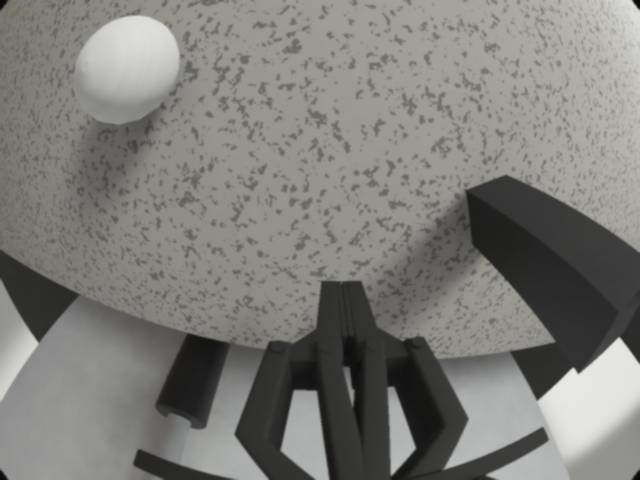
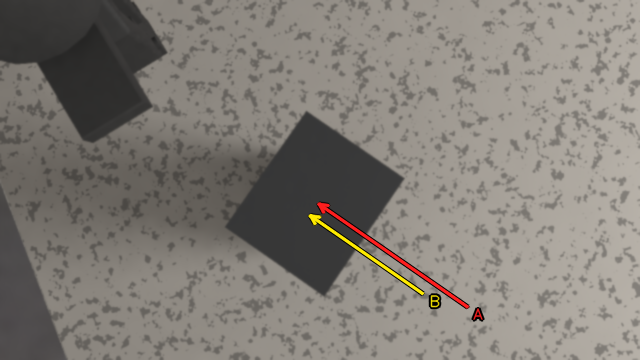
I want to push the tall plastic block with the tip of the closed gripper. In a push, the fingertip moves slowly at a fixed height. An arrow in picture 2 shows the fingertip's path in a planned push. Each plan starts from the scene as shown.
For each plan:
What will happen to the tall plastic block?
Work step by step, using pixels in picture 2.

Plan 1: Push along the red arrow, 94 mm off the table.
Center of mass: (316, 202)
Path: (467, 306) to (319, 204)
The push is 94 mm up, and the edge of the base is 17 mm past the center of mass.
Tipping takes table friction over about 0.2, and most tables have more.
Answer: It starts to tip over.

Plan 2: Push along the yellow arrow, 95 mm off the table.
Center of mass: (316, 202)
Path: (422, 293) to (310, 215)
The push is 95 mm up, and the edge of the base is 17 mm past the center of mass.
Tipping takes table friction over about 0.2, and most tables have more.
Answer: It starts to tip over.
